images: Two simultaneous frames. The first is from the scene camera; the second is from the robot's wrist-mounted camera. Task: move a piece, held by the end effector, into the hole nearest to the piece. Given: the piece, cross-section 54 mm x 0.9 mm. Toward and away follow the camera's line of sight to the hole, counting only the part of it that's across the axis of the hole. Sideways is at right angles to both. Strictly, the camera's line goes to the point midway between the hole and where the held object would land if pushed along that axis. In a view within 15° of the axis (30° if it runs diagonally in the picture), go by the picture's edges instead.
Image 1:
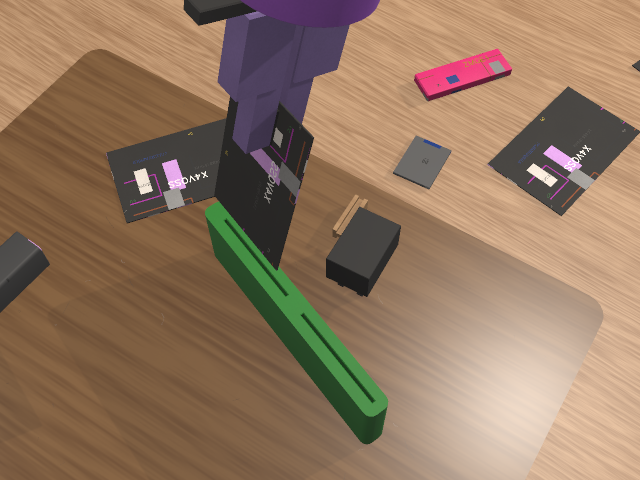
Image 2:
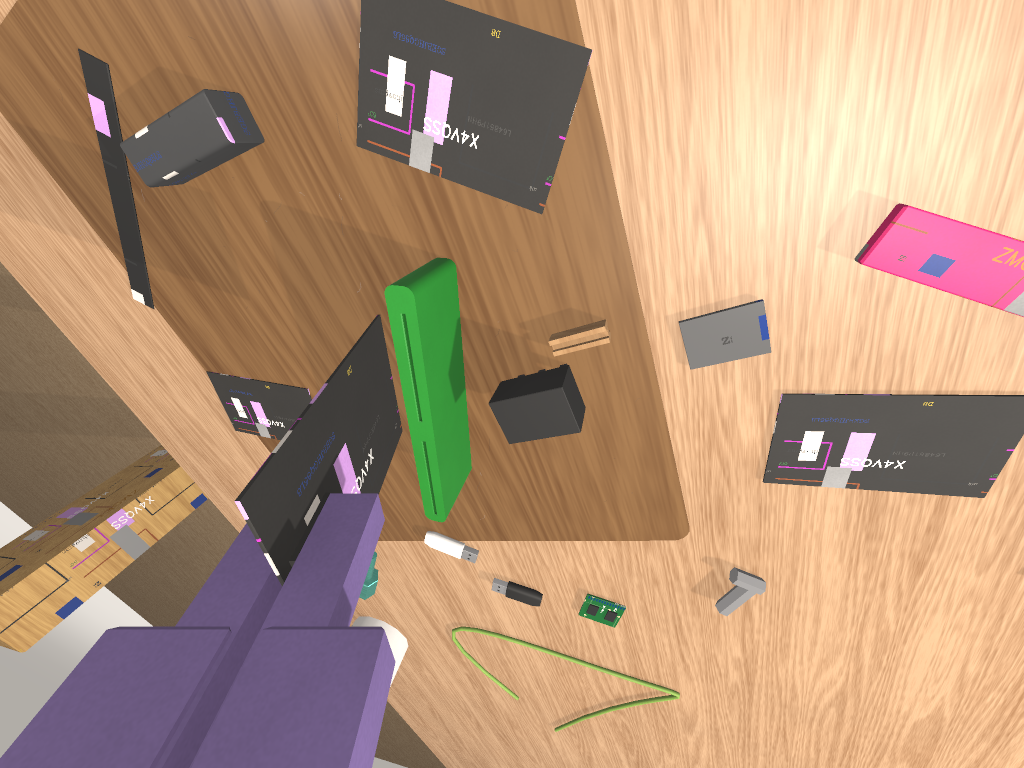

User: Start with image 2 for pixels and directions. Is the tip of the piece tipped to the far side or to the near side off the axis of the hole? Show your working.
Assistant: If it were straight, the piece would be seen about 45° from end-on
It's seen about 35° from end-on
Its back end leans 45 - 35 = 10° to the near side, so its tip points to the far side
Answer: Far side
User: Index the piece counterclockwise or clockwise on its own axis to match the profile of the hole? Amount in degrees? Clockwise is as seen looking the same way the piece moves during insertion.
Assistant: 0°
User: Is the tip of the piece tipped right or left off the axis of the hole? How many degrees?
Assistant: Left, 11°
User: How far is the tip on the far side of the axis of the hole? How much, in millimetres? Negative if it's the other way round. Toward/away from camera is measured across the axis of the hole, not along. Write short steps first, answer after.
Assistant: Image 2: tip at [391, 377], hole at [412, 372]
Image 1: tip at [244, 231], hole at [255, 256]
Let g be the gap along the axis, d the offset away from image 2's camera, and s the offset to the right in image 2
s ≈ -4.6 mm
In image 2 it looks 7.1 mm out along the axis: 0.68 g + 0.73 d + 0.01 s = 7.1
In image 1 it looks 12.5 mm out along the axis: 0.5 g - 0.83 d - 0.26 s = 12.5
Solving: g = 15.3 mm, d = -4.4 mm
Answer: -4.4
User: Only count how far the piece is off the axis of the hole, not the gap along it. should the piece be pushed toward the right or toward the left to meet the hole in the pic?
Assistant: toward the right
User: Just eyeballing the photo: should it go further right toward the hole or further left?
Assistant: It should go further right.
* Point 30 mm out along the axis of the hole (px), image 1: [250, 224]
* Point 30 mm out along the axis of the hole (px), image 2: [374, 411]
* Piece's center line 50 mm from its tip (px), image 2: [346, 467]
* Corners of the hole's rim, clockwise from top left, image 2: [401, 316], [405, 316], [421, 420], [418, 420]
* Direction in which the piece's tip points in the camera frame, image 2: [0.00, -0.53, 0.85]
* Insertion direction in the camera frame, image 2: [0.27, -0.52, 0.81]
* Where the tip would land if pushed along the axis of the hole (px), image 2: [409, 359]
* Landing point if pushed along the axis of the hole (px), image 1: [247, 247]
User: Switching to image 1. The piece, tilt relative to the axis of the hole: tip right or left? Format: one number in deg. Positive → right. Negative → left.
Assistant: -14
